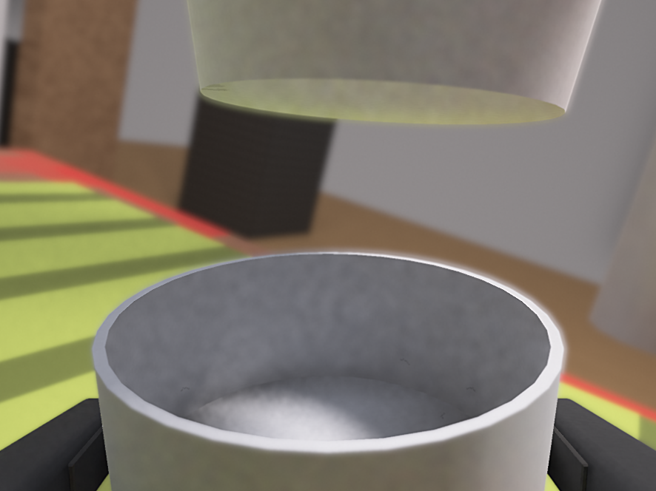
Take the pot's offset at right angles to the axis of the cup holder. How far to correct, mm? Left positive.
6.0 mm

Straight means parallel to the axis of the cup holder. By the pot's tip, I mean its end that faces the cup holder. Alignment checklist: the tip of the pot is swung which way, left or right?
left

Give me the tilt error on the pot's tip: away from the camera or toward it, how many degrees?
Toward the camera, 8.6°

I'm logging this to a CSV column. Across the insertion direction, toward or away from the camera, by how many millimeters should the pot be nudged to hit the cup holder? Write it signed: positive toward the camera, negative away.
12.9

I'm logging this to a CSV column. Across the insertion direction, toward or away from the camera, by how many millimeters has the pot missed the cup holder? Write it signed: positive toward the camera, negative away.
-12.9

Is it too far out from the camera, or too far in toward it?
Too far out from the camera, 12.9 mm.
